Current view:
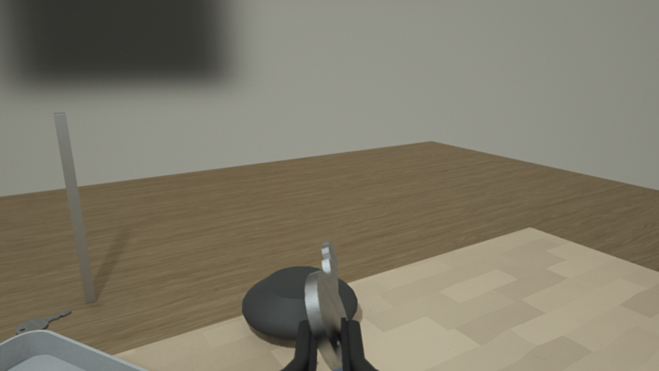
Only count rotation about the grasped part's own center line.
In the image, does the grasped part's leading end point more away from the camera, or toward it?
away
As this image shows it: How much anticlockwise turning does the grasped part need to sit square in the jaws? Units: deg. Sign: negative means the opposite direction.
-22
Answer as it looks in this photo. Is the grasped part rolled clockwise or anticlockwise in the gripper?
anticlockwise
